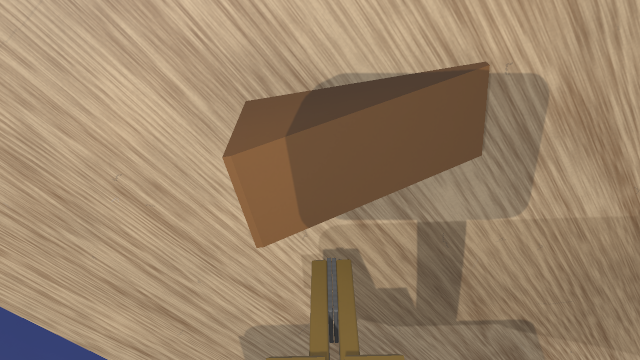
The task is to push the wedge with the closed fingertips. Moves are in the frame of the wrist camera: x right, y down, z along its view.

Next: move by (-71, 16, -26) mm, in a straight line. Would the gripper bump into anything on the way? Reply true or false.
false

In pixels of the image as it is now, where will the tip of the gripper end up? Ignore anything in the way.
(85, 351)

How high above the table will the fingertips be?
45 mm
